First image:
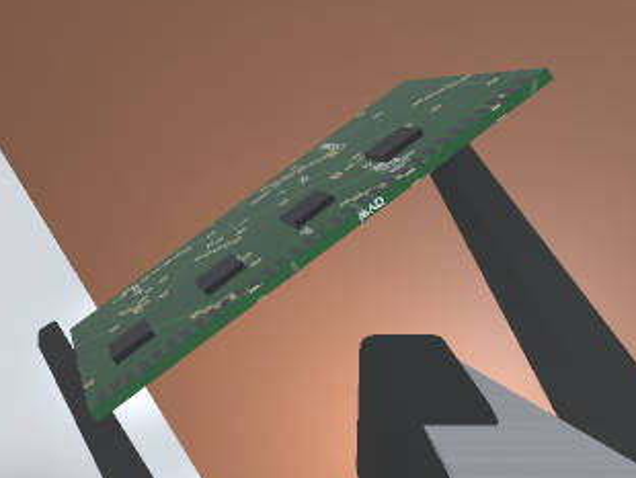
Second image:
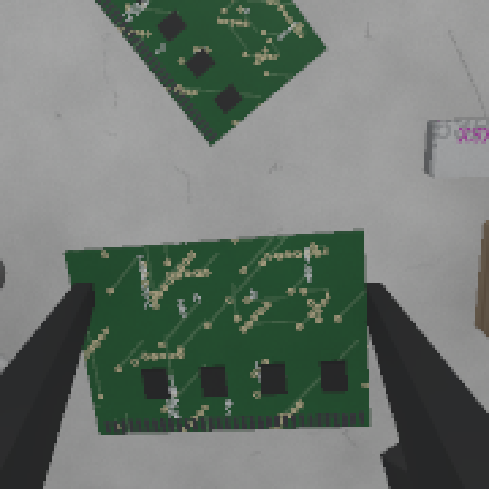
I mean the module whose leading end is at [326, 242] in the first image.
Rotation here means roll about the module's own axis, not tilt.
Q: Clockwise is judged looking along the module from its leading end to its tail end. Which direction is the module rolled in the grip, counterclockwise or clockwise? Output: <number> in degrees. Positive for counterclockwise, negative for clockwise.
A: 6

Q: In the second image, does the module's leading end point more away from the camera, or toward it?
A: Away
